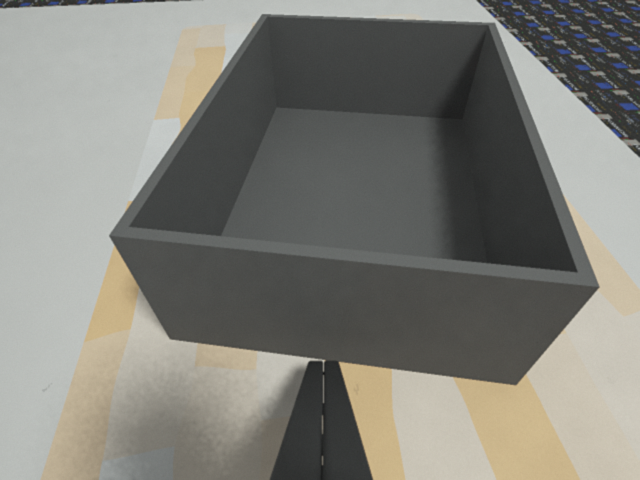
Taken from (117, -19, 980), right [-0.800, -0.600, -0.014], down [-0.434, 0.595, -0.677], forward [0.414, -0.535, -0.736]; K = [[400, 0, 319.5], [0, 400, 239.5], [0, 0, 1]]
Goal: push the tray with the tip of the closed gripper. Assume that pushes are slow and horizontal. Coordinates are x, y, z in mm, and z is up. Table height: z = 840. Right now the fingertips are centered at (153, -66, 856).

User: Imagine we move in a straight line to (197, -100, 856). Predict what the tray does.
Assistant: It slides, and turns clockwise by about 10° (seen from above).

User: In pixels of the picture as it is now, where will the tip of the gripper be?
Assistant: (288, 244)

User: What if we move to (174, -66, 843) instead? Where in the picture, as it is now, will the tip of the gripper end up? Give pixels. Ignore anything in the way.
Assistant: (278, 348)

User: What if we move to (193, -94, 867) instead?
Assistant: (283, 238)

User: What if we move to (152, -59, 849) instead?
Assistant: (314, 390)
